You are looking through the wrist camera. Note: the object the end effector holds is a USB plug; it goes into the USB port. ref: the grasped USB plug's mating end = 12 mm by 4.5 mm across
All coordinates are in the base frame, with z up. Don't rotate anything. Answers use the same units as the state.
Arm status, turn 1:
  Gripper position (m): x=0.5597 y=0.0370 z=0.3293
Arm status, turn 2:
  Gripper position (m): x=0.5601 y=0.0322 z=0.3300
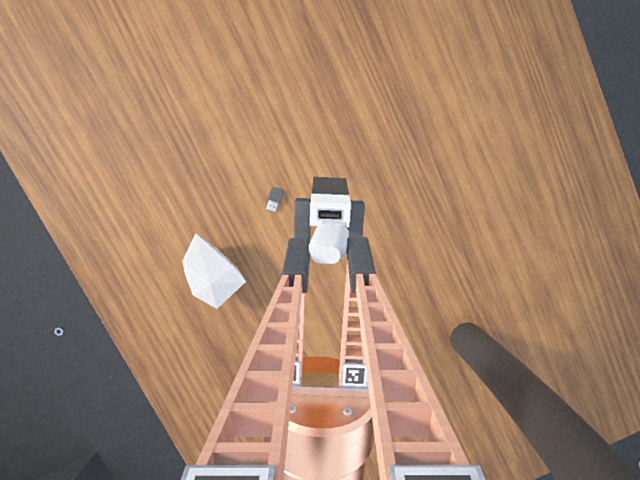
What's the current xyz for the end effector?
x=0.5601 y=0.0322 z=0.3300

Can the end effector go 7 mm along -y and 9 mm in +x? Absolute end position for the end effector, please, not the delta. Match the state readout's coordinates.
x=0.5691 y=0.0252 z=0.3300
